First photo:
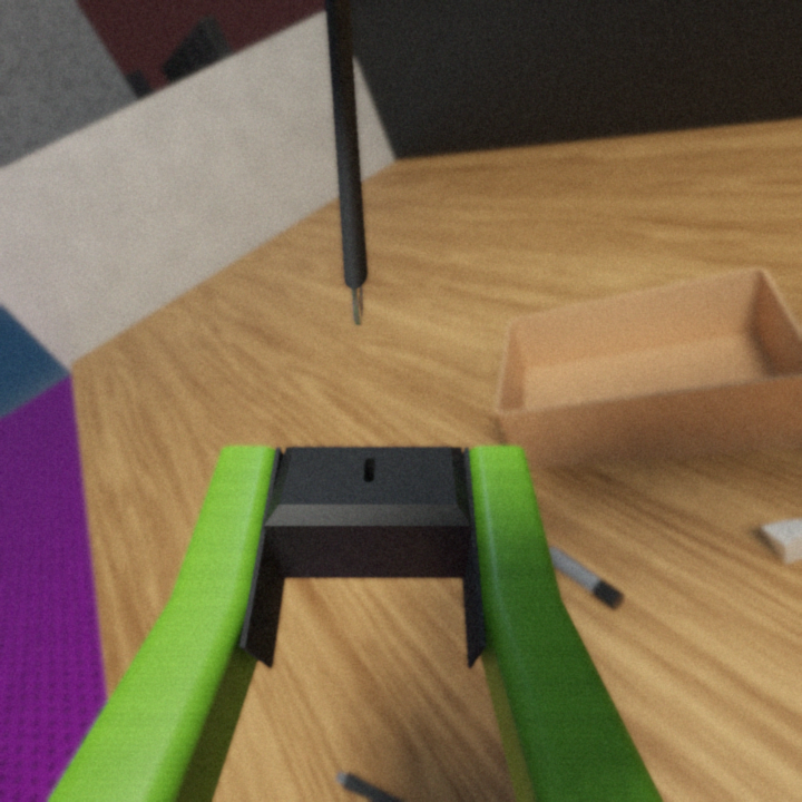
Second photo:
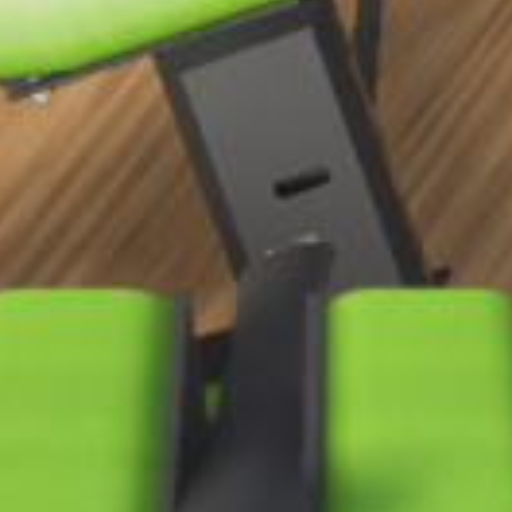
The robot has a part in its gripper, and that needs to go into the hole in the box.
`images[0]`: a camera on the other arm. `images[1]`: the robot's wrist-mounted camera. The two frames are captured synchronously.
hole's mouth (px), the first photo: (369, 469)
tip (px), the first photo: (359, 318)
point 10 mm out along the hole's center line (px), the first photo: (366, 422)
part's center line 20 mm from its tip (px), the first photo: (346, 138)
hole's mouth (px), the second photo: (302, 182)
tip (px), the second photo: (290, 248)
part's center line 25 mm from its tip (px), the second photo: (273, 339)
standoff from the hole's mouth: 27 mm
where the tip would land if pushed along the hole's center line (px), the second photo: (303, 182)
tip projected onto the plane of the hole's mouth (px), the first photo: (369, 469)

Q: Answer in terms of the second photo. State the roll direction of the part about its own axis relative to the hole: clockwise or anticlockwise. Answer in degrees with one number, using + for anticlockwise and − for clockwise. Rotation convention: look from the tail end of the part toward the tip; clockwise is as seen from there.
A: 0
